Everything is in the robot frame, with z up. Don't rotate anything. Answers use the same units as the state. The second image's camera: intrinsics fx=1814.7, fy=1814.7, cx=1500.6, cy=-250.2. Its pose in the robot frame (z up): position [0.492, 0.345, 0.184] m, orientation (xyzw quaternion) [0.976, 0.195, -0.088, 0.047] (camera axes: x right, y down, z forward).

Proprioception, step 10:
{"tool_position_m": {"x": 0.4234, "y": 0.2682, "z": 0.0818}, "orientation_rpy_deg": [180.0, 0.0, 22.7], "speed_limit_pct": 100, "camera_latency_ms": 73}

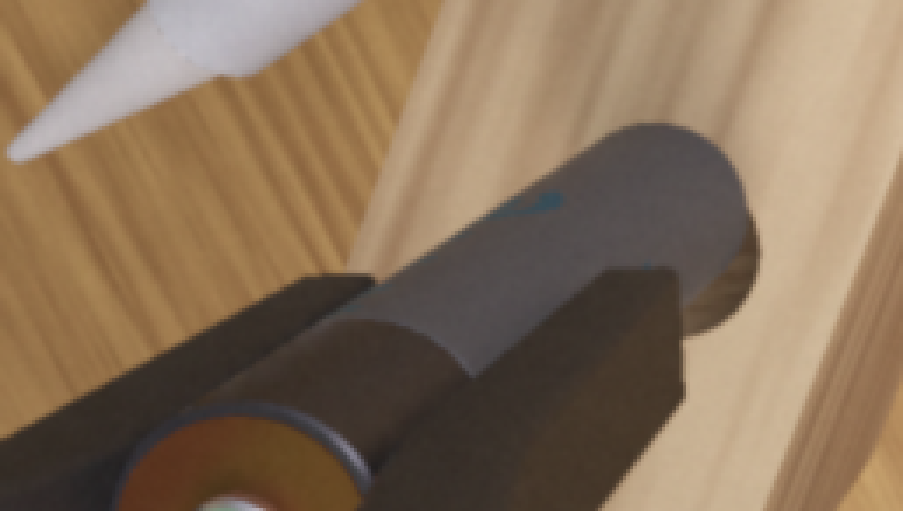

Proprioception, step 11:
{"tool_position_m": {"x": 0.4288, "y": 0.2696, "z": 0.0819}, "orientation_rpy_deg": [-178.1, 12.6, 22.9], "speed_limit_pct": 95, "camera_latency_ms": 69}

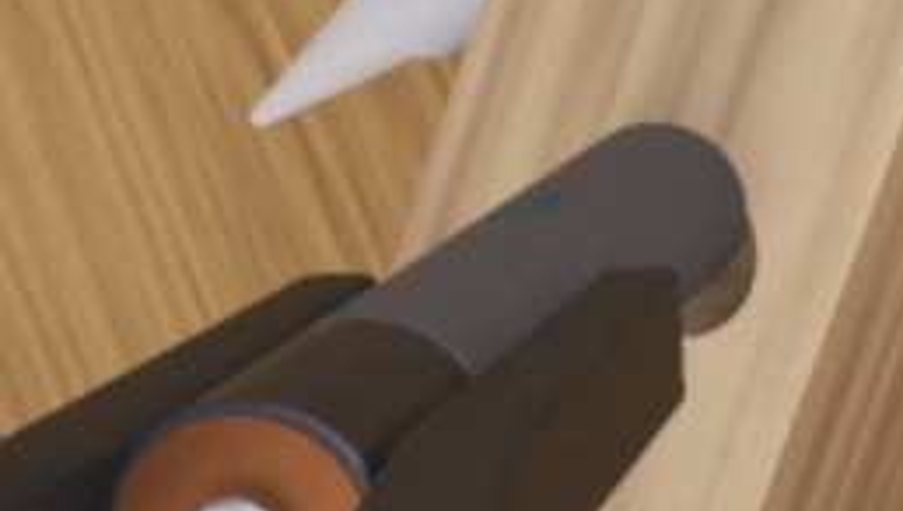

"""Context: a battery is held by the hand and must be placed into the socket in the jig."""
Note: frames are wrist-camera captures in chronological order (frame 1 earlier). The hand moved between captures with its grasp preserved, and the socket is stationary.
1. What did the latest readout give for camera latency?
69 ms
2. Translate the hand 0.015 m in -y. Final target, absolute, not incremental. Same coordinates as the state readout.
{"x": 0.4288, "y": 0.2546, "z": 0.0819}
